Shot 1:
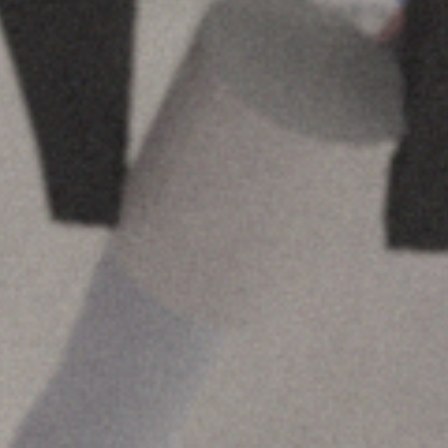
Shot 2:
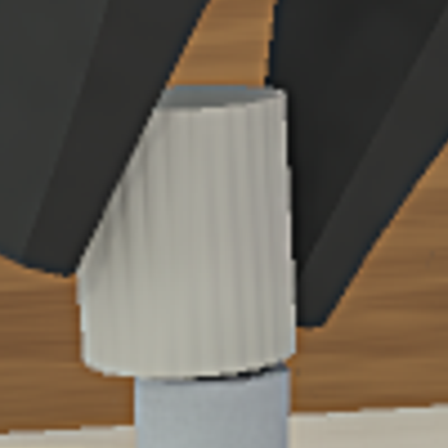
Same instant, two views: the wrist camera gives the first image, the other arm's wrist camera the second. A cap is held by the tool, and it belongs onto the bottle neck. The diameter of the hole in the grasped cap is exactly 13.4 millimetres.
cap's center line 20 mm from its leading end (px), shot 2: [174, 98]
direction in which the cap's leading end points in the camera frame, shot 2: [0.04, 0.94, 0.33]
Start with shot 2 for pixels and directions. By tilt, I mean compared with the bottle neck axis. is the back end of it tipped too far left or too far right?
left
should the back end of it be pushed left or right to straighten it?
right
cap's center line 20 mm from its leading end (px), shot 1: [308, 65]
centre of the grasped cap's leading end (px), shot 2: [190, 353]
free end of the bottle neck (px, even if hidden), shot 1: [187, 246]
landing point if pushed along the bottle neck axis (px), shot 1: [205, 256]
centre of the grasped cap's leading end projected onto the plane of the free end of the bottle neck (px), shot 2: [190, 368]
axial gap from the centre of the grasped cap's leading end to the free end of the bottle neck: 1.1 mm
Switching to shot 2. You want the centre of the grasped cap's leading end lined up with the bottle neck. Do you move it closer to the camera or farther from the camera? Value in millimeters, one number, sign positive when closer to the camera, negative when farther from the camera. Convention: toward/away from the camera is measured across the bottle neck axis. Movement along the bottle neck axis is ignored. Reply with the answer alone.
-0.5
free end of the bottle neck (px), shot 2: [211, 366]
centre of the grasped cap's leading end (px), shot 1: [209, 247]
